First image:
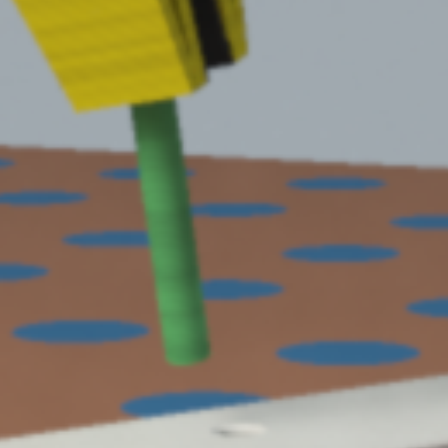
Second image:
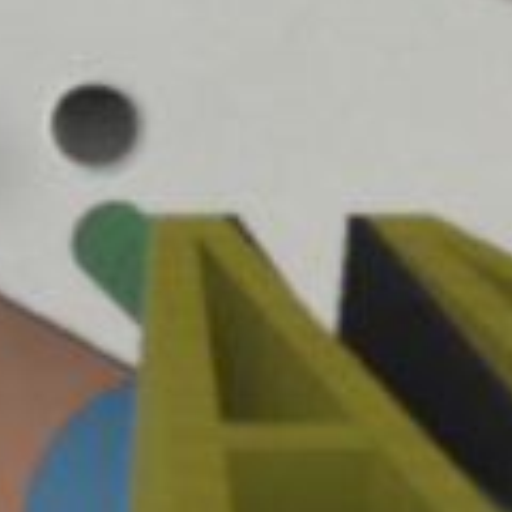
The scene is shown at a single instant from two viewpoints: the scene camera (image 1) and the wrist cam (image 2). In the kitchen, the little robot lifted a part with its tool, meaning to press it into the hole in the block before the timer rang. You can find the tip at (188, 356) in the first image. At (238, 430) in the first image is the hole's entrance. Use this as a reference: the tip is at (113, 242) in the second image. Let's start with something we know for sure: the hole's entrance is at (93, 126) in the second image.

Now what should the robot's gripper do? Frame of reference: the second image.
Tilt the part's tail end 14° left, pivoting on its tip. Move the part 0.14 cm left and 0.55 cm toward the top of the picture. Then slide it straight in.
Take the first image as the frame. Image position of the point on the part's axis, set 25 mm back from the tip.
(158, 144)
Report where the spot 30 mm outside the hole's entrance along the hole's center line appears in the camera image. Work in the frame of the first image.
(235, 161)
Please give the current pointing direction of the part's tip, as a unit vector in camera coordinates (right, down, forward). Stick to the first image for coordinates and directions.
[0.12, 0.91, 0.41]
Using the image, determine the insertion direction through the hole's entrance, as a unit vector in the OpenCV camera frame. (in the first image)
[0.01, 0.98, 0.20]
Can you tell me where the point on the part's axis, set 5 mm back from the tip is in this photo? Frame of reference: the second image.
(134, 261)
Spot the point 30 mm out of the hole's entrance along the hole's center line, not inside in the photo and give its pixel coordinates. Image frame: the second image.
(85, 226)
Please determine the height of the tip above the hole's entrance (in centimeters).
0.82 cm
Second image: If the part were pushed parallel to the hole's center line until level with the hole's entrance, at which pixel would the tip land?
(114, 214)
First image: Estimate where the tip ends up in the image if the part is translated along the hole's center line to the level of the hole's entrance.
(189, 428)
